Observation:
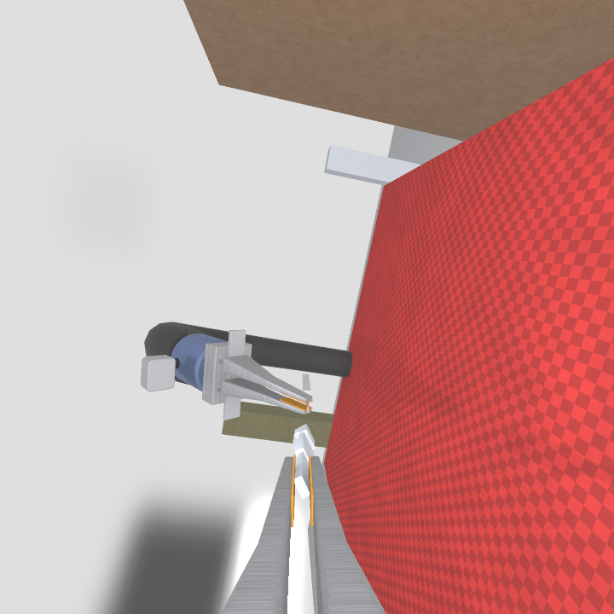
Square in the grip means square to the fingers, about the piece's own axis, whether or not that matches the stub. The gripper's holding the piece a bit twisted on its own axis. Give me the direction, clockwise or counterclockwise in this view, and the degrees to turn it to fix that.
Clockwise, 26°
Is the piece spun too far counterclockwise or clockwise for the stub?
Counterclockwise
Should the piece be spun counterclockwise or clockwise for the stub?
Clockwise
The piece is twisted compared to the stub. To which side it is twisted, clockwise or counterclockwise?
Counterclockwise
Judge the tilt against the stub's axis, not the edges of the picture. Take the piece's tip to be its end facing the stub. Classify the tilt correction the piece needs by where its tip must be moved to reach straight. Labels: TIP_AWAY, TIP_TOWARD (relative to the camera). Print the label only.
TIP_TOWARD
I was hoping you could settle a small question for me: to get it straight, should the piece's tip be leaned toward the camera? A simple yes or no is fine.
Yes
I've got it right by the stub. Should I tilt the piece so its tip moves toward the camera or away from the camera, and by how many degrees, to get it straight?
Tip toward the camera, 7°
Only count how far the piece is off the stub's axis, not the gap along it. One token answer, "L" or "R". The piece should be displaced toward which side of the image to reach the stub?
R
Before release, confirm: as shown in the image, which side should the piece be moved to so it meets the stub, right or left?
Right
